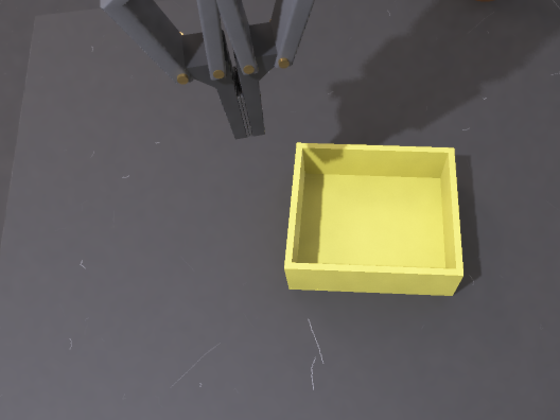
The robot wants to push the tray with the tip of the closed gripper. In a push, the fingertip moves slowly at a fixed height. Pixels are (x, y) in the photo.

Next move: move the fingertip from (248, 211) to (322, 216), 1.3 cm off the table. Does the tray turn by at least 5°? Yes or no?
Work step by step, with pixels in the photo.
In the photo, it goes mostly right.
The center of mass is at (372, 221).
The push's line passes through the center of mass.
Pushing right, through the center of mass, slides it with almost no turn.
Answer: No
